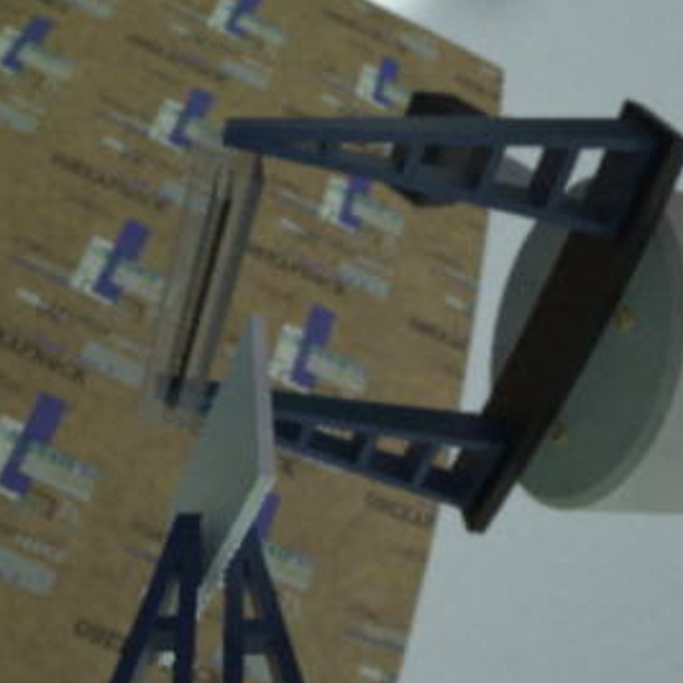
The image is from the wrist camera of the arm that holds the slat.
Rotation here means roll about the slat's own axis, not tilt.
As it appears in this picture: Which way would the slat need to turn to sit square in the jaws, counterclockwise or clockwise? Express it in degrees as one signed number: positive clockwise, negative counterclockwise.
-17
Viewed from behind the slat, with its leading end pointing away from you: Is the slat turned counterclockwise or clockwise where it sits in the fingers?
clockwise
